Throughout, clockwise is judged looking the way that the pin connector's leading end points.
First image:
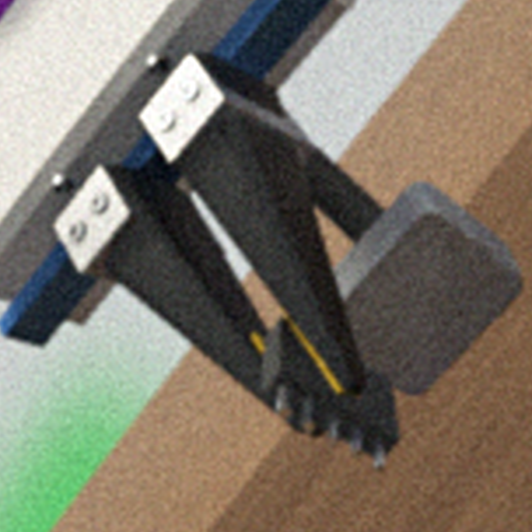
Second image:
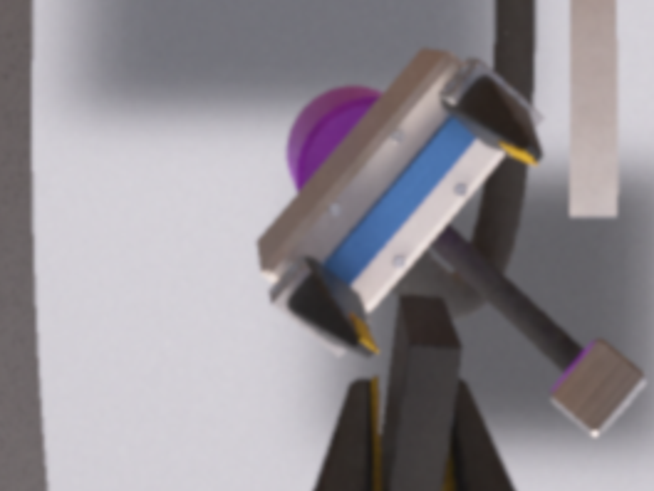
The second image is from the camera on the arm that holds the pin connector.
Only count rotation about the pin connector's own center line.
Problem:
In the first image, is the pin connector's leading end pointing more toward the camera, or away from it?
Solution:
toward
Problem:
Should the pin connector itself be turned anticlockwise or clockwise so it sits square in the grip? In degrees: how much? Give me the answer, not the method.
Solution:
anticlockwise, 6 degrees
